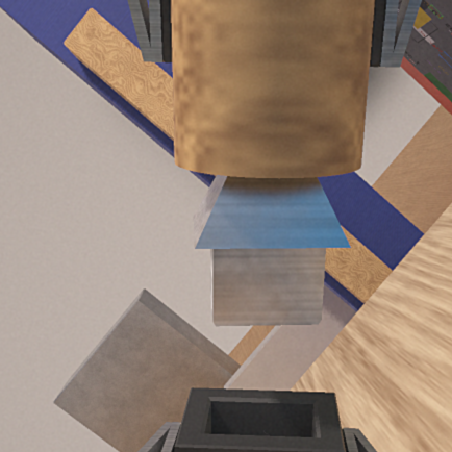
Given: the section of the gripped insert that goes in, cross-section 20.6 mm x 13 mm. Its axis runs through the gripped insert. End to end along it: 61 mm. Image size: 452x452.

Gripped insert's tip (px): [263, 313]
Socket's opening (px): [261, 416]
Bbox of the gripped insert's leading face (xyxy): [213, 301, 318, 326]
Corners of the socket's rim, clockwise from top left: [211, 398], [313, 401], [317, 435], [204, 432]
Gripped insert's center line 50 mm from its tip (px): [271, 42]
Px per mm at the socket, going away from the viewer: 2.5
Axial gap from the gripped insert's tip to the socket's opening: 20 mm
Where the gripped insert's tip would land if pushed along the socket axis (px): [261, 401]
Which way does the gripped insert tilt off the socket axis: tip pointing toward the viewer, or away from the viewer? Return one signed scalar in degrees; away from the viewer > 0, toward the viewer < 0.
2
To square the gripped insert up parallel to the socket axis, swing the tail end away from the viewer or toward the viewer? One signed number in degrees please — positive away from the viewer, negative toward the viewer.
2
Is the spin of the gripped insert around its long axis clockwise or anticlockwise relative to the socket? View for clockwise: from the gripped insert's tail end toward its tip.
Anticlockwise
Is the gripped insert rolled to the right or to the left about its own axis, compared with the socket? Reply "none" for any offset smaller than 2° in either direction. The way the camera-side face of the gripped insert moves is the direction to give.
Right
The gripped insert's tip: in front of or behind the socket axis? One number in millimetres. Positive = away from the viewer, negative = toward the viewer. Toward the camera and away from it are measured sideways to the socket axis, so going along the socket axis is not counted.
6
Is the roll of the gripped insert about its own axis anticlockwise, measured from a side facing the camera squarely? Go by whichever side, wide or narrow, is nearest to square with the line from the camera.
Yes
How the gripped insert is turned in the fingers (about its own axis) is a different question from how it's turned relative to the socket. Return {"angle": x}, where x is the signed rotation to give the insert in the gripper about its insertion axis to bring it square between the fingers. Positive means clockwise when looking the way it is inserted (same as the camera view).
{"angle": 8}
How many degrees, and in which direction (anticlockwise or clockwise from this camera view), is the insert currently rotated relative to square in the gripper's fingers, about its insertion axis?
8°, anticlockwise
